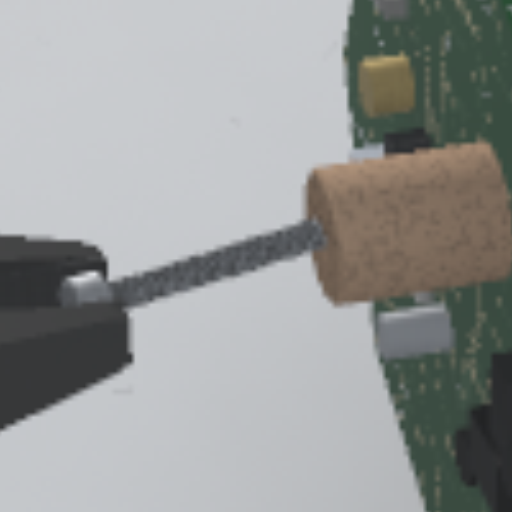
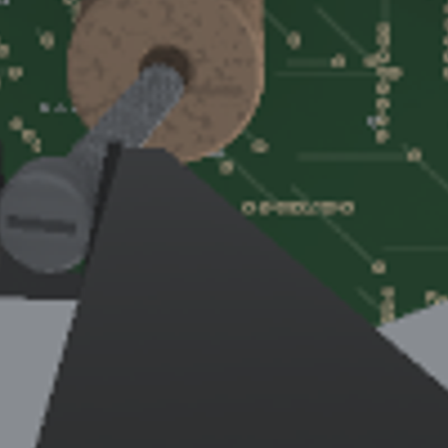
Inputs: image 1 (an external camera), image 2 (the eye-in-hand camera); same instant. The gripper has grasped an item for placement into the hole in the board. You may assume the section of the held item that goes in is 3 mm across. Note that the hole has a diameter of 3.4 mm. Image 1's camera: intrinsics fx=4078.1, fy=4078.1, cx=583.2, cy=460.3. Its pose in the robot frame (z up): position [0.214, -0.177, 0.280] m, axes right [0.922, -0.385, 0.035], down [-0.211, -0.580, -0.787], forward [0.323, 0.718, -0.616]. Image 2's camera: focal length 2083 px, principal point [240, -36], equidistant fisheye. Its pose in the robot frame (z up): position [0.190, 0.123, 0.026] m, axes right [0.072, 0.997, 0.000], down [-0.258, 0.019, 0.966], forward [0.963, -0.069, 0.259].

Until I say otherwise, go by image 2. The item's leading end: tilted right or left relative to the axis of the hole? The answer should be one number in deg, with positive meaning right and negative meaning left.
+13
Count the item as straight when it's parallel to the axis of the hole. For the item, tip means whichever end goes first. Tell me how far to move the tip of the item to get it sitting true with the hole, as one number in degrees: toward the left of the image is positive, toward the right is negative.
13°
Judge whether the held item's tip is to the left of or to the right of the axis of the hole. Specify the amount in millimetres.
0 mm
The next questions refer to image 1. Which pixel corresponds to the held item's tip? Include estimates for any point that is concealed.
[318, 233]
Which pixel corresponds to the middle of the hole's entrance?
[322, 237]
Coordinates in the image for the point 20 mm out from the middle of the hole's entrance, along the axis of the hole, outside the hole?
[105, 272]
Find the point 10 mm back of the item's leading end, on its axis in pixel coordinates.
[219, 264]
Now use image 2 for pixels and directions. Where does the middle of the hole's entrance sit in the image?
[164, 73]
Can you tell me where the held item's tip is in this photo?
[161, 85]
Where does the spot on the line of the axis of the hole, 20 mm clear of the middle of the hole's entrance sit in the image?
[152, 186]
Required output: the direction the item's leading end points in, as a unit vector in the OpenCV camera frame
[0.22, -0.25, 0.94]
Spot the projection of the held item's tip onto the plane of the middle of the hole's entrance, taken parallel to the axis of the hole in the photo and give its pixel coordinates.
[161, 83]
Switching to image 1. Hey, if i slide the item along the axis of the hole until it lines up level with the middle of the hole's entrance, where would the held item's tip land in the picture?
[323, 232]
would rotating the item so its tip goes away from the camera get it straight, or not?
no
